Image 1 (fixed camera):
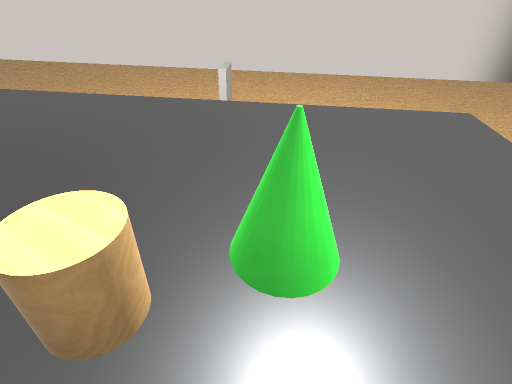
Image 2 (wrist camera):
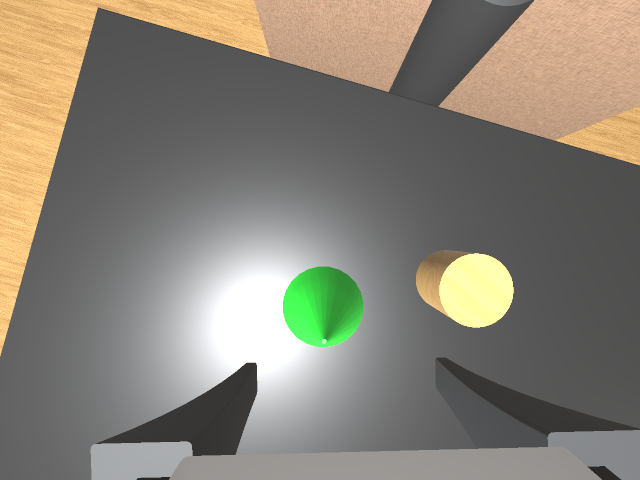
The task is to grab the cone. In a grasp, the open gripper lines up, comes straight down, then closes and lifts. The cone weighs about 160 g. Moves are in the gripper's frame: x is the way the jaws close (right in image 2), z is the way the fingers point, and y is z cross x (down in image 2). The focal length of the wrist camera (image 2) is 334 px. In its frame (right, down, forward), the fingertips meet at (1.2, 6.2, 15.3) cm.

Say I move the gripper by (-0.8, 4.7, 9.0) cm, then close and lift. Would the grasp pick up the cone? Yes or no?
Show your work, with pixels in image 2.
Open fingertips: (271, 389) and (383, 386)
Their height above the table: 8.0 cm
Way in: clear.
Between the pads: nothing. They close 2.5 cm to the side of it.
Answer: No
